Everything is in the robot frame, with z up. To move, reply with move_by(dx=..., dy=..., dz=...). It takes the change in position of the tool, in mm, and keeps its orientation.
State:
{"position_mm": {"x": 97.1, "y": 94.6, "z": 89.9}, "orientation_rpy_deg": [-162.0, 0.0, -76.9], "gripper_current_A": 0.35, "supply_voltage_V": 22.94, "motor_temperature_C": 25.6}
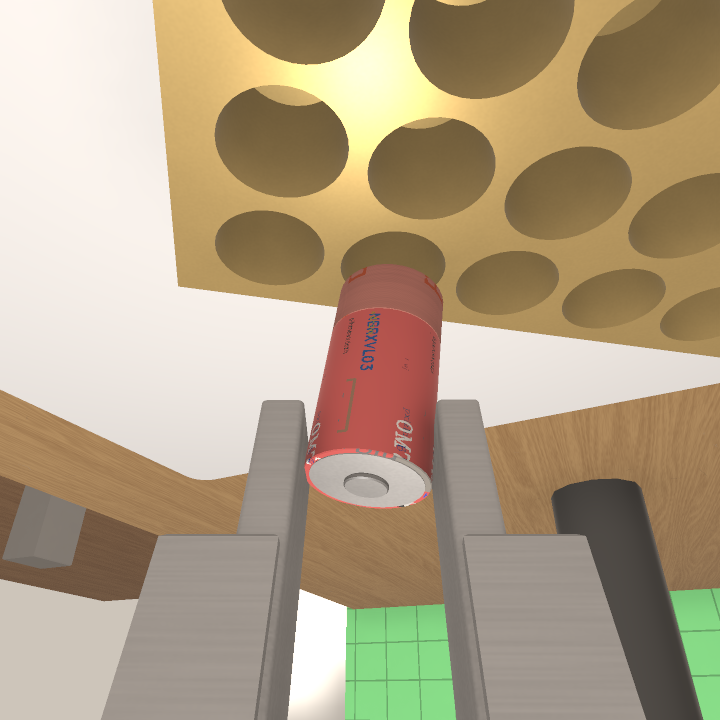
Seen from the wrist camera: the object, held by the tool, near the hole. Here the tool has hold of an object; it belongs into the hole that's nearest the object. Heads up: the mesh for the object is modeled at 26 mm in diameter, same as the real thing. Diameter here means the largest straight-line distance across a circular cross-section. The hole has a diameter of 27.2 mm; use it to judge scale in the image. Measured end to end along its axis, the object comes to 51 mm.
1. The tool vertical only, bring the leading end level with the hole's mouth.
move_by(dx=0.0, dy=0.0, dz=-10.0)
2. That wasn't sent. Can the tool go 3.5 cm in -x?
move_by(dx=-35.0, dy=0.0, dz=0.0)
